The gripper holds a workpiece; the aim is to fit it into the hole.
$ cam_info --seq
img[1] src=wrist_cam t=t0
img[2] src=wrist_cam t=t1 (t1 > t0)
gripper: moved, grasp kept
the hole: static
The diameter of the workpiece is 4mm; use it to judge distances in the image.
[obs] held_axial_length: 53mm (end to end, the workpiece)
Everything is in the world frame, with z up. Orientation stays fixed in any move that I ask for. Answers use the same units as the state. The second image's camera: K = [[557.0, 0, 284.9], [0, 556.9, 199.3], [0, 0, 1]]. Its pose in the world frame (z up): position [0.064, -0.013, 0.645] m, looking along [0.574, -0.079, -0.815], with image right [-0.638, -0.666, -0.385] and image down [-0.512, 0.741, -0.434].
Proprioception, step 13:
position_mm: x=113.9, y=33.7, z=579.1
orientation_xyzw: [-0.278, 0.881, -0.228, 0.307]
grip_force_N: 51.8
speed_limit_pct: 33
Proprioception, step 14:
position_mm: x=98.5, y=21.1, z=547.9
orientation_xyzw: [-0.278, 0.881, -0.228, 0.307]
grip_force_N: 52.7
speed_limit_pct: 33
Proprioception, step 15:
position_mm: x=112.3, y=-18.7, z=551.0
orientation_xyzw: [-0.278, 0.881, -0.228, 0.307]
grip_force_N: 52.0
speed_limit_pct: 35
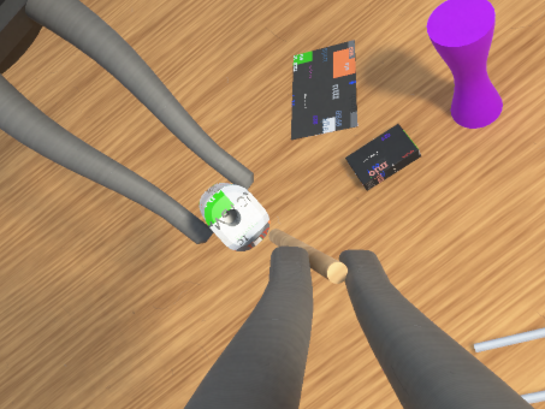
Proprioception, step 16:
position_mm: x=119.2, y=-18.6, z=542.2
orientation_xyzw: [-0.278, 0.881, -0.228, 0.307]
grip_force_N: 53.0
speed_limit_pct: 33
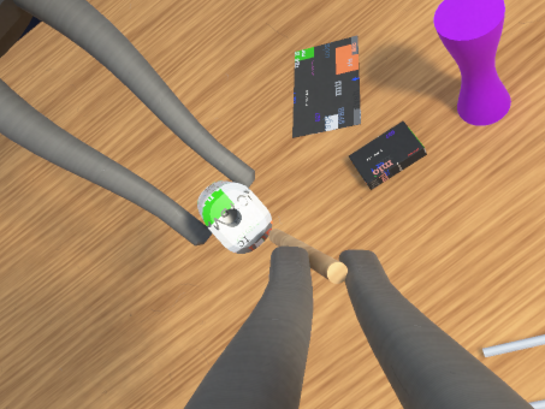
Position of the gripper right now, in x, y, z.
x=119.2, y=-18.6, z=542.2
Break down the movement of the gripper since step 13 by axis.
x=5.3, y=-52.3, z=-36.9
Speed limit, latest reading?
33%
